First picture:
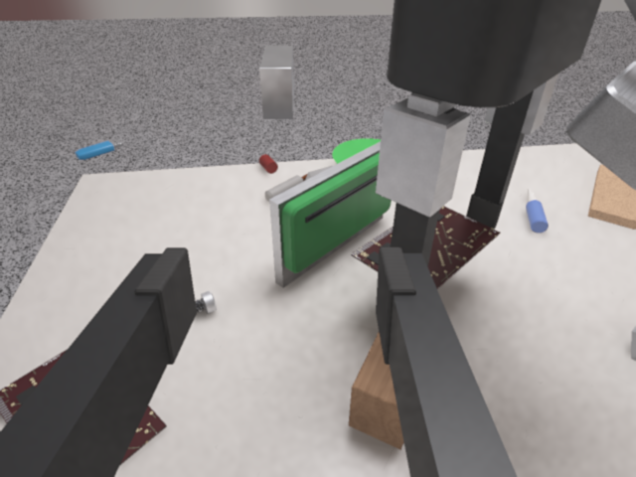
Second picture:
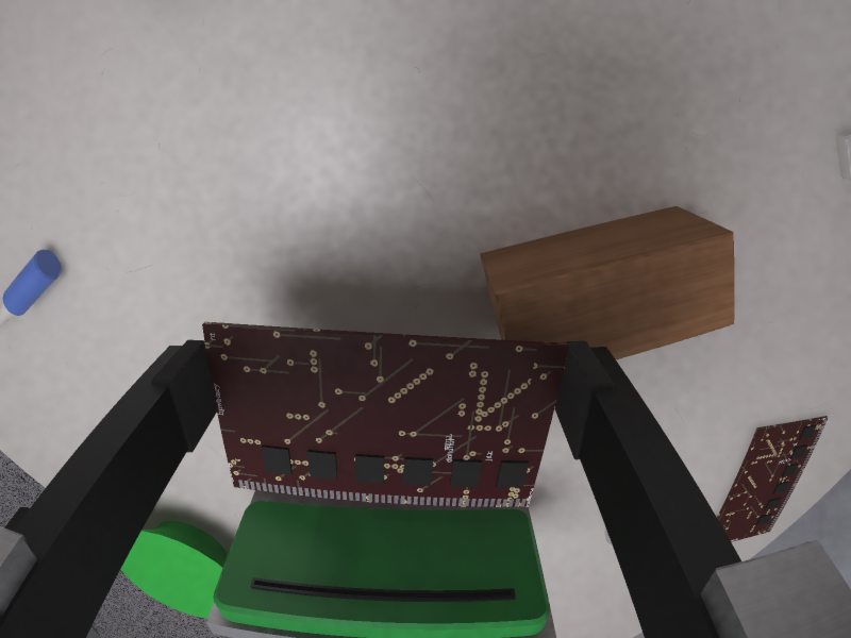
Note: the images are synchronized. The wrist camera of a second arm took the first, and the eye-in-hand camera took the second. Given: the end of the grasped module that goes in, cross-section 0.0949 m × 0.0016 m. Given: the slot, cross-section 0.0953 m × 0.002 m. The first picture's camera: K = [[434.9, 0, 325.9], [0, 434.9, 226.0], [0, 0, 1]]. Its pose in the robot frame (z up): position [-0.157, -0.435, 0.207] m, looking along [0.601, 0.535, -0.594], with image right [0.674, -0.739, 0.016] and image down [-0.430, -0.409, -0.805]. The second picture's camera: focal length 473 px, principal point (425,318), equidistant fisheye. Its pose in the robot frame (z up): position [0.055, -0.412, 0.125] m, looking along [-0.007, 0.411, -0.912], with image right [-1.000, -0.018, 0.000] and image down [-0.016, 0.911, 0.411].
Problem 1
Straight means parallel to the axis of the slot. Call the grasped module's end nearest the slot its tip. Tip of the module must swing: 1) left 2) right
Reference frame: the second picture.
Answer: 2
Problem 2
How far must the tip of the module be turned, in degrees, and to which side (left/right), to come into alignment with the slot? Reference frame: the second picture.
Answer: 3 degrees, right
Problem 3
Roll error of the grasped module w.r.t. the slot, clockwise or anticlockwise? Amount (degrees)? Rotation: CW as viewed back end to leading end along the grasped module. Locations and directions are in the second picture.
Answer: 0 deg
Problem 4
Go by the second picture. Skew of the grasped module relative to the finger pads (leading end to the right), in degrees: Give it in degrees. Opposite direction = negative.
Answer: -4
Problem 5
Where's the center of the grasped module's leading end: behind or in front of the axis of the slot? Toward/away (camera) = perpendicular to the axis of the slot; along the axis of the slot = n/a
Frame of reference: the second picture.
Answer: Behind
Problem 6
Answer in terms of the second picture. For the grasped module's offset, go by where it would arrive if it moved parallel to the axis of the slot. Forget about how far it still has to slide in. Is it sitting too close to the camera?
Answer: No
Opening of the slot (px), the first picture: (350,194)
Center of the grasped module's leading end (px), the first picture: (394,225)
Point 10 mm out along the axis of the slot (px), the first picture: (361,198)
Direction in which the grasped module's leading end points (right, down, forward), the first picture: [-0.71, -0.43, 0.56]
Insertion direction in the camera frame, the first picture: [-0.74, -0.41, 0.54]
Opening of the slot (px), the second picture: (380,594)
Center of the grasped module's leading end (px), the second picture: (378,501)
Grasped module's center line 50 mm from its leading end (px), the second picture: (380,364)
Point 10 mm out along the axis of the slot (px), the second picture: (379,579)
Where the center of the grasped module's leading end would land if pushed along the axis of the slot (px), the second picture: (384,577)
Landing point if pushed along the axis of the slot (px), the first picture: (349,203)
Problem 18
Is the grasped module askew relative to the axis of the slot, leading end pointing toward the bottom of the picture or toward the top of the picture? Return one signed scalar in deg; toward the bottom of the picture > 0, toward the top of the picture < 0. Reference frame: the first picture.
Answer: -2
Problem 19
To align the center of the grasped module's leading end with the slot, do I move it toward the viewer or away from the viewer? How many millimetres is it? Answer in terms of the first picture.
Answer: Toward, 4.3 mm
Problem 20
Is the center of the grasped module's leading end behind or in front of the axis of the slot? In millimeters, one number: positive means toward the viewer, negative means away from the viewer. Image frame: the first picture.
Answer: -4.3
